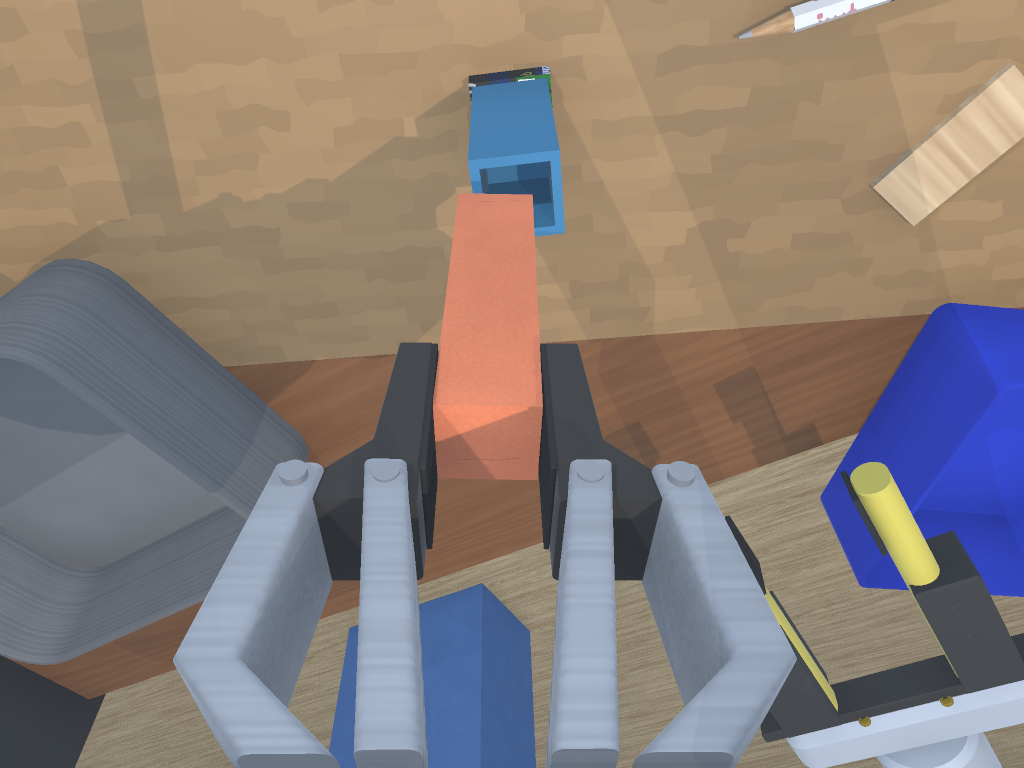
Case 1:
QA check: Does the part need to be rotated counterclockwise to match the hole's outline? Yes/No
Yes

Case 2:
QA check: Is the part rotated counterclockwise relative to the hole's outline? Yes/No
No

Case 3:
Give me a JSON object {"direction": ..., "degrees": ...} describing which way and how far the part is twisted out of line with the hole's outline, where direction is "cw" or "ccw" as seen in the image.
{"direction": "cw", "degrees": 7}

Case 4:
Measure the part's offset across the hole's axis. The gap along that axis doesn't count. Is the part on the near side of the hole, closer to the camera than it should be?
No

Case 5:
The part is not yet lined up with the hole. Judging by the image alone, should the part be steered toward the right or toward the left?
Toward the right

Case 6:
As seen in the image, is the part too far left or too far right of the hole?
Too far left
